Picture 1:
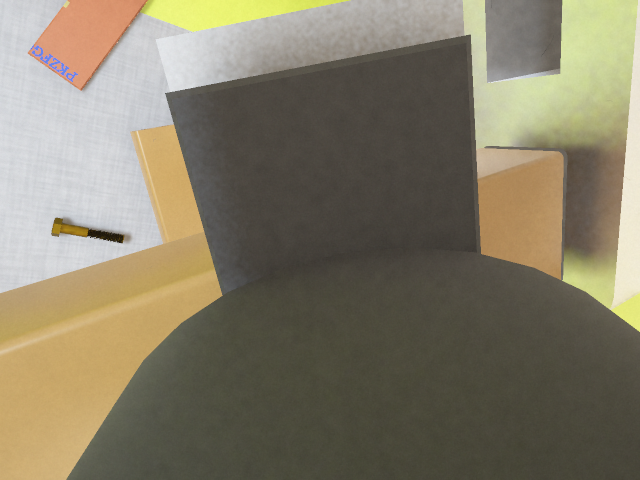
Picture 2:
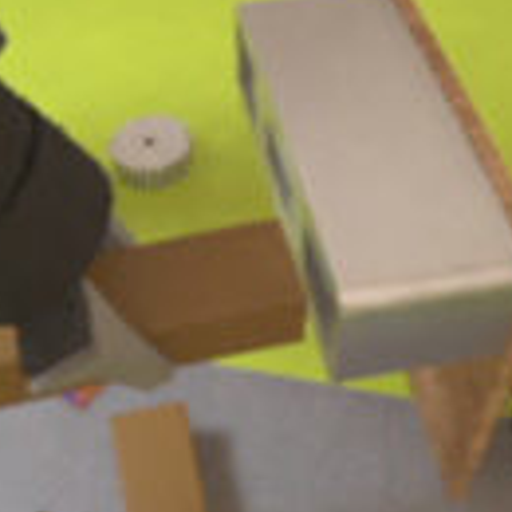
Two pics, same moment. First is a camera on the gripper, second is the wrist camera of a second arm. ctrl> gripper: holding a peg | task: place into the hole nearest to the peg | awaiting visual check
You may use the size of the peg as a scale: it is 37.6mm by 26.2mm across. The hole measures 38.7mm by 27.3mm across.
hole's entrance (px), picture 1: (520, 212)
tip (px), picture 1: (516, 217)
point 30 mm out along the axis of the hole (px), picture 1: (444, 241)
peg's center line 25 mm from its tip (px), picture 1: (448, 245)
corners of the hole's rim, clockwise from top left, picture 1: (481, 145), (567, 148), (562, 285), (485, 259)
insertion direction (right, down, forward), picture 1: [0.87, -0.29, 0.39]
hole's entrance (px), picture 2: (316, 288)
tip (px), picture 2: (292, 279)
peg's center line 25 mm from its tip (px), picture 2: (221, 293)
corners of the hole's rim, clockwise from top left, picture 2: (304, 222), (333, 308), (329, 354), (302, 270)
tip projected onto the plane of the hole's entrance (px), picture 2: (316, 274)
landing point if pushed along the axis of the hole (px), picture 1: (537, 209)
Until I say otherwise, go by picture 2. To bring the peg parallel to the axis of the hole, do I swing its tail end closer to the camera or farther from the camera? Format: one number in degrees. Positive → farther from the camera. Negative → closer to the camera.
+0.4
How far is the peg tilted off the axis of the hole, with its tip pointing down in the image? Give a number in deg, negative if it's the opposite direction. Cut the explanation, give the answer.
-0.8
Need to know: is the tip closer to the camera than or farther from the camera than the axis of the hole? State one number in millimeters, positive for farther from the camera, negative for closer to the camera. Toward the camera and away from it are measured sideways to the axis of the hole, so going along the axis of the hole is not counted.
-3
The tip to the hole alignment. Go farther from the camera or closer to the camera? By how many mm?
3 mm farther
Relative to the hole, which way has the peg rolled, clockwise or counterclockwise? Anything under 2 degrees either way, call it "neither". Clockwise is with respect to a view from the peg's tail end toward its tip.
neither
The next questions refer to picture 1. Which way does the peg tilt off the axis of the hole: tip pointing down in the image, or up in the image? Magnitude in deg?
0.7 degrees up
